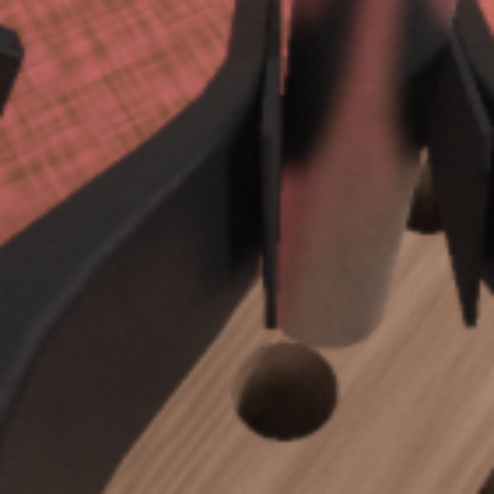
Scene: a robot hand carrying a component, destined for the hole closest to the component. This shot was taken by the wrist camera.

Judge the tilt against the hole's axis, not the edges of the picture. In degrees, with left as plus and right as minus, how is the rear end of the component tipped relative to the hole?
-4.4°

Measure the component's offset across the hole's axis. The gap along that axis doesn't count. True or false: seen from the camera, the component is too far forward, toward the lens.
False

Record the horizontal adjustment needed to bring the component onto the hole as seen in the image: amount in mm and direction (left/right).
4.8 mm left

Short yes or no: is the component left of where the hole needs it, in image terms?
No

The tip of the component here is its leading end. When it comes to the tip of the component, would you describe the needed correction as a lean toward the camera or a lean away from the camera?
Away
